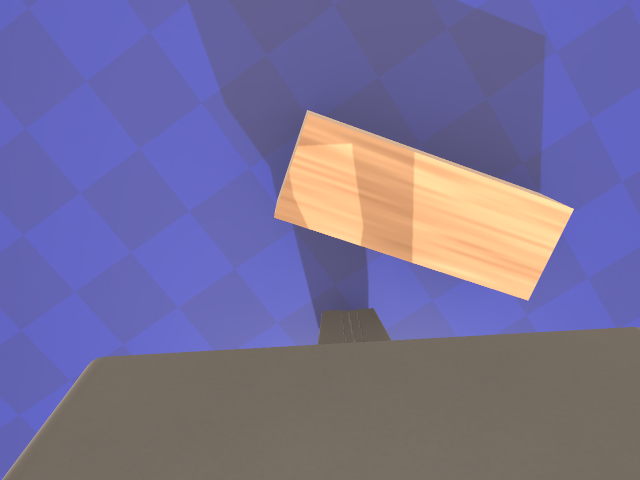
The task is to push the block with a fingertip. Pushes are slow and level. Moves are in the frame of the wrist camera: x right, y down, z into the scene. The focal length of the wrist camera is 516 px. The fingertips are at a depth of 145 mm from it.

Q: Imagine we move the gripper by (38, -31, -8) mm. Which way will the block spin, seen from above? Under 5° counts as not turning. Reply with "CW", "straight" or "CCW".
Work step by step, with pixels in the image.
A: The push goes from (348, 335) to (493, 222).
In the image, it goes mostly right.
The center of mass is at (416, 204). Projected to the push's height, it's at (412, 200).
The push's line passes below the center of mass.
Pushing right, below the center of mass, turns it counterclockwise.
Answer: CCW

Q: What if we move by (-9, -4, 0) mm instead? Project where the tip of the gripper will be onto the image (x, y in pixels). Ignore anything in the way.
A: (315, 319)

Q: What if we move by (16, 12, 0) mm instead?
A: (407, 376)
